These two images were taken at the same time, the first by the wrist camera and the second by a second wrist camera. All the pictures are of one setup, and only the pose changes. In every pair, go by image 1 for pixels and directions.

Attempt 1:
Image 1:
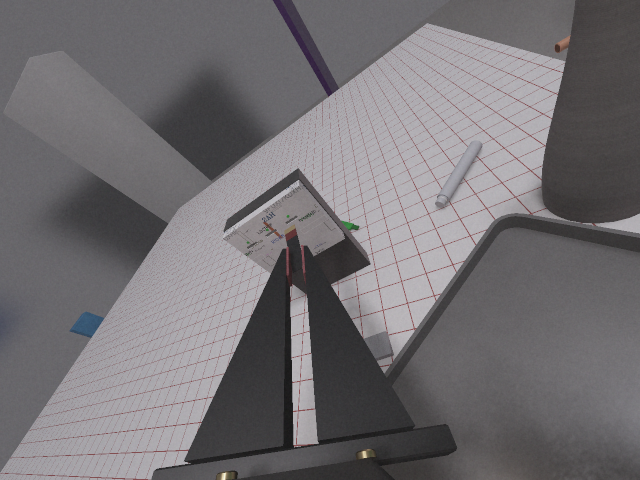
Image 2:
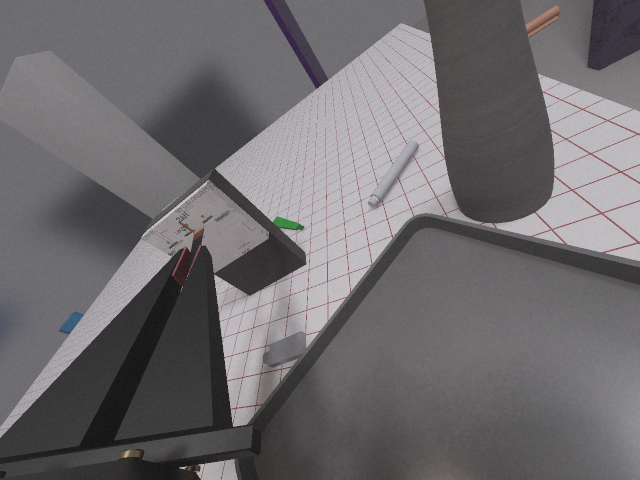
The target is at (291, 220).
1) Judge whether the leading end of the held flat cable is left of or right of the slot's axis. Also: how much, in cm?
0.16 cm left
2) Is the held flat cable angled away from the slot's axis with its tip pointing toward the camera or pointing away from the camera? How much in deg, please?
2° toward
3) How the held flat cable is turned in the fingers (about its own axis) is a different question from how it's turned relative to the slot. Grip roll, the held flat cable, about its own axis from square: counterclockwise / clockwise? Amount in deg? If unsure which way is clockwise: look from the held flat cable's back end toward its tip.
25° counterclockwise
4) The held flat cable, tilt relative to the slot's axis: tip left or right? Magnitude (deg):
8° left
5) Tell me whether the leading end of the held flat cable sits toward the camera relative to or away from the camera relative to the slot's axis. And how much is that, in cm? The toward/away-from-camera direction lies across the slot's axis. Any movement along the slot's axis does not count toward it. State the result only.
0.22 cm toward
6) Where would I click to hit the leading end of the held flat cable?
(289, 227)
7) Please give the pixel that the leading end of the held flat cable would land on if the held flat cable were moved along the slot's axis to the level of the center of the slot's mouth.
(289, 217)

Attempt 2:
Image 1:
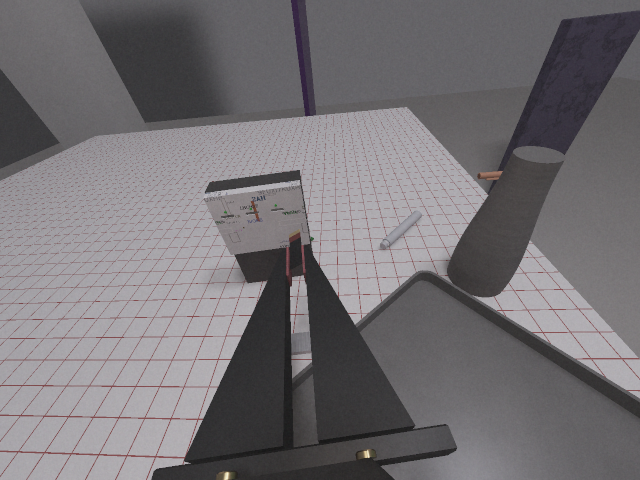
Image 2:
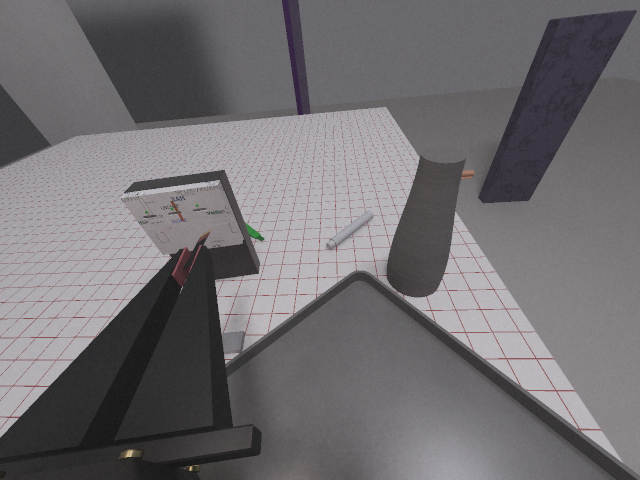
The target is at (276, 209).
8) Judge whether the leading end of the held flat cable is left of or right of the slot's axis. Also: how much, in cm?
1.21 cm right
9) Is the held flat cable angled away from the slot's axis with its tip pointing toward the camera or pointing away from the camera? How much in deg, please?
8° away
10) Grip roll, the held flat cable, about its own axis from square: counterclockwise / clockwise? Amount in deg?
23° counterclockwise
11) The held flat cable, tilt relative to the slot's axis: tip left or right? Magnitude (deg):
0°
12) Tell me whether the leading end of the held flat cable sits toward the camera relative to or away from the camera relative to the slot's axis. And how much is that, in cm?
0.26 cm toward
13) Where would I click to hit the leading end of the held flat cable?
(294, 232)
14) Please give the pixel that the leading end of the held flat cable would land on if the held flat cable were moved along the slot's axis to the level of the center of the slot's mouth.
(293, 207)

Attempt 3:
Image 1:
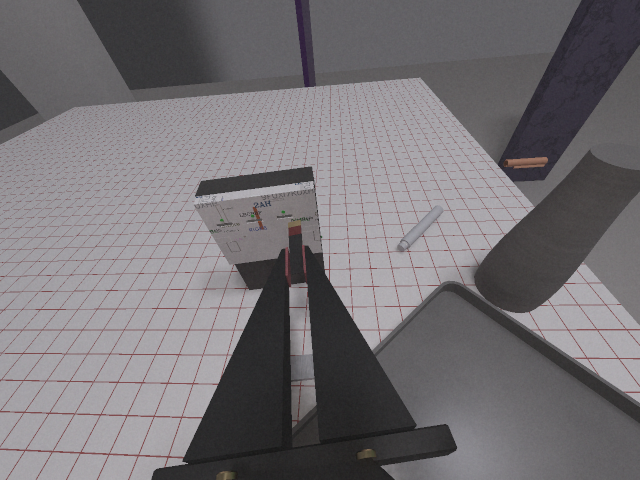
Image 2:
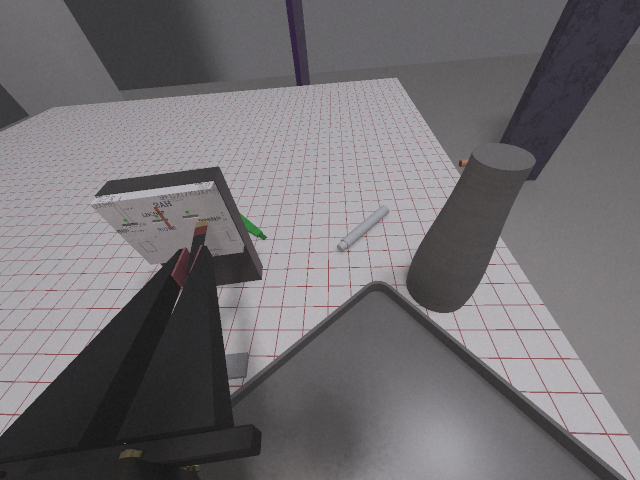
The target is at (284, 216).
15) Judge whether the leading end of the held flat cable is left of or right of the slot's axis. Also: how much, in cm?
0.58 cm right
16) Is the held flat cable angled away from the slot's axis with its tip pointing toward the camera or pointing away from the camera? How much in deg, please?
11° toward
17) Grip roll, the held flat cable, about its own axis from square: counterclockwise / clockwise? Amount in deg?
9° counterclockwise
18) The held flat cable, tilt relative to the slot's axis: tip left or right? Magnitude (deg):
1° left
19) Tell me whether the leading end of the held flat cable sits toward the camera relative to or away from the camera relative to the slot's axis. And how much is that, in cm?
0.36 cm away
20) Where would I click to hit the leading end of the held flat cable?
(294, 221)
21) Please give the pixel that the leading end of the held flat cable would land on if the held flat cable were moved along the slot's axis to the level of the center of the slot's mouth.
(294, 221)

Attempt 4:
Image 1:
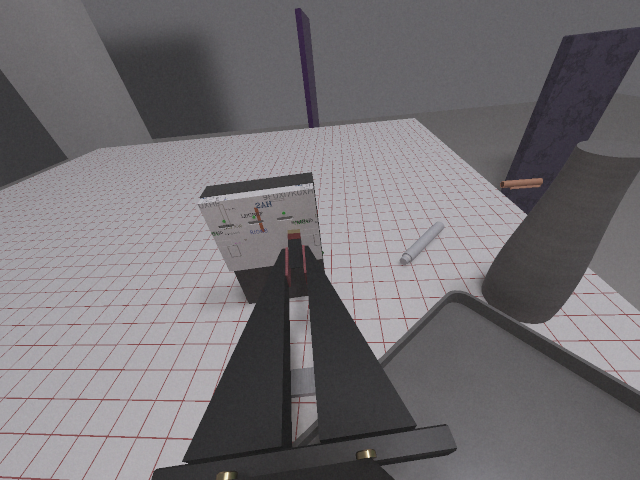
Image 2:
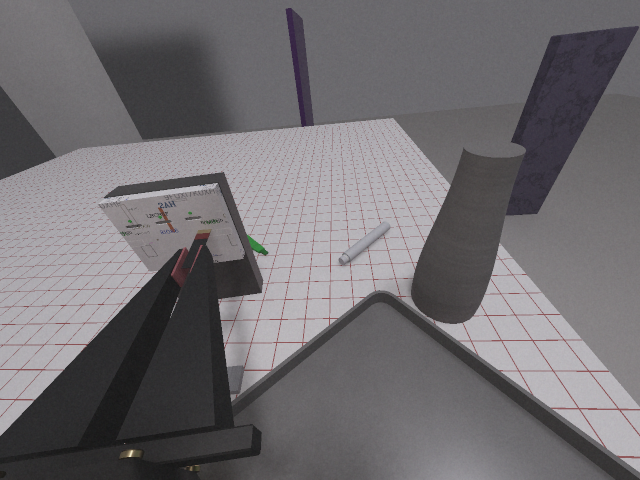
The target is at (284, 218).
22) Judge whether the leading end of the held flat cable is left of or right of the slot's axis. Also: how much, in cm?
0.55 cm right
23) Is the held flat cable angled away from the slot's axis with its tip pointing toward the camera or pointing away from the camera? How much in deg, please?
0°
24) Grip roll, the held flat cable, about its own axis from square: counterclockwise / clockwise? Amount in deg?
6° clockwise
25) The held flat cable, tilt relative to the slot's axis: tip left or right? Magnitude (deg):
2° left
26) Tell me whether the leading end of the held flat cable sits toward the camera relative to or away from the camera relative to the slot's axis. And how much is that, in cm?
0.83 cm away
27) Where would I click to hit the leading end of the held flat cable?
(293, 229)
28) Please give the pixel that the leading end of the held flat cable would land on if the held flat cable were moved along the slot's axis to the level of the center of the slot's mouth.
(293, 229)
